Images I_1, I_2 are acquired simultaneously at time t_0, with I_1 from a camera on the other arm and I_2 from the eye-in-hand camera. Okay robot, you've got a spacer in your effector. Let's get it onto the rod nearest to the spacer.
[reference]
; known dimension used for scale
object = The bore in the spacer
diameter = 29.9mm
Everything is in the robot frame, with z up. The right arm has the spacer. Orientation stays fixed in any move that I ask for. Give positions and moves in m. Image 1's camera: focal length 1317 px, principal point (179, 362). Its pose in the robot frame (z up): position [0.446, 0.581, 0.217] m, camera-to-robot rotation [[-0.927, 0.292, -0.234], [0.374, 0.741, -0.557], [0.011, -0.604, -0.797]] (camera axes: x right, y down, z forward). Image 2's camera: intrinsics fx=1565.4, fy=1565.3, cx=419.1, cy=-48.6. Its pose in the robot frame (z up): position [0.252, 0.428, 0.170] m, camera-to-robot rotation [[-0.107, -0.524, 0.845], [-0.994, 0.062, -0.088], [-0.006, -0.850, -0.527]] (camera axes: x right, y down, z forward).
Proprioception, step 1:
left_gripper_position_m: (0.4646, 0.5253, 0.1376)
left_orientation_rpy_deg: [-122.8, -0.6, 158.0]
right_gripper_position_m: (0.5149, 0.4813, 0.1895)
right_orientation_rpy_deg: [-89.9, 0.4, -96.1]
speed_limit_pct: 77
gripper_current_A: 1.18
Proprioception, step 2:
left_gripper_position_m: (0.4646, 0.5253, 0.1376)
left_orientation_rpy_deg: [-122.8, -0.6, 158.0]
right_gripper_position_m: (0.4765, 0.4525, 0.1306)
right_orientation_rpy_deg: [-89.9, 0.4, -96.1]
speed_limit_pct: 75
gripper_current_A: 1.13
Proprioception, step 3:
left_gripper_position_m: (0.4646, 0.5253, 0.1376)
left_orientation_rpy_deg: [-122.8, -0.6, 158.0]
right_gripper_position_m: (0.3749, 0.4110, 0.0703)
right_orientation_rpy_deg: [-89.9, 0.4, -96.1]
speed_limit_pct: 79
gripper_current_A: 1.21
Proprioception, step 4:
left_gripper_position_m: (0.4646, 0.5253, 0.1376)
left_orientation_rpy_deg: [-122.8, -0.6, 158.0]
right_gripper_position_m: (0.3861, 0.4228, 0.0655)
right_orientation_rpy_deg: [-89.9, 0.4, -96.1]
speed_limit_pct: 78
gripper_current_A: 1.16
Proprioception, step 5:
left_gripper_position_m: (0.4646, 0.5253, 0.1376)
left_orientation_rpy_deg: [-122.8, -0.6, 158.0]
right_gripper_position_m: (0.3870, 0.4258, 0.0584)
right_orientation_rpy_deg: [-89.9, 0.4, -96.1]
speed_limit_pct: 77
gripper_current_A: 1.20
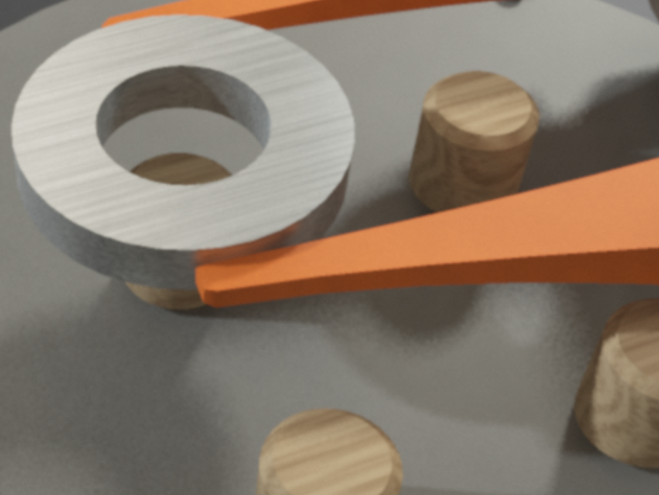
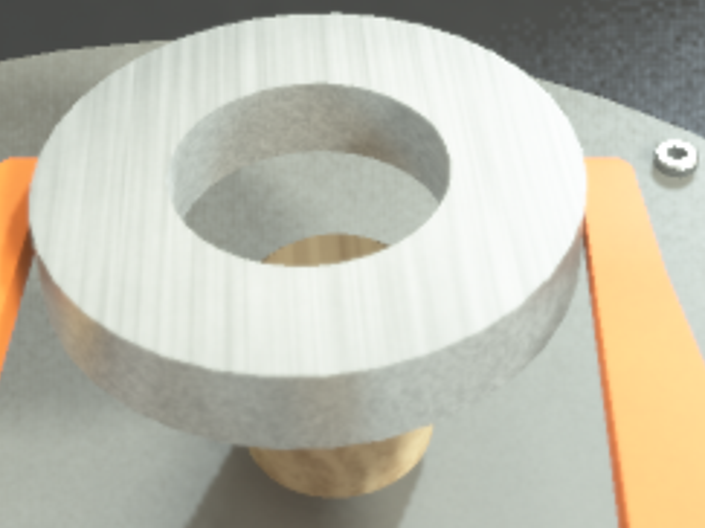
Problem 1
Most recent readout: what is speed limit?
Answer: 77%

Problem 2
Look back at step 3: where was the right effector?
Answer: (0.3749, 0.4110, 0.0703)

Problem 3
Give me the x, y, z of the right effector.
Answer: (0.3870, 0.4258, 0.0584)
